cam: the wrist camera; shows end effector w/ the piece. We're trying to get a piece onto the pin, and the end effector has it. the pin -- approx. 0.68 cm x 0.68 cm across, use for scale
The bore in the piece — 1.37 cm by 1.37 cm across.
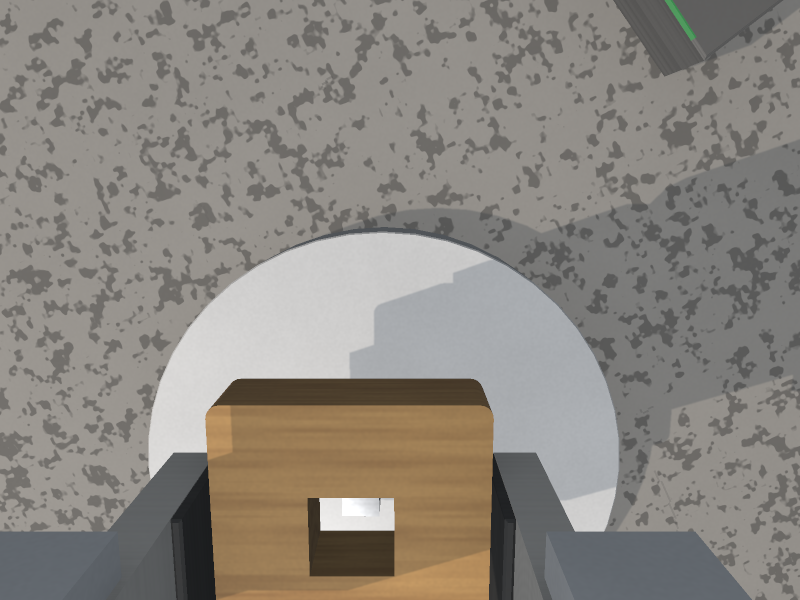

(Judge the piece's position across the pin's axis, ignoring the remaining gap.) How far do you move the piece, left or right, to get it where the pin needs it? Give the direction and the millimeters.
0.7 mm right

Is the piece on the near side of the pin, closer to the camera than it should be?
Yes

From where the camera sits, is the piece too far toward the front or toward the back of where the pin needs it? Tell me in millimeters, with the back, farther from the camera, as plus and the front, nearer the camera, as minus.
-1.3 mm

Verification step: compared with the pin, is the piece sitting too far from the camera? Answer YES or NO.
NO
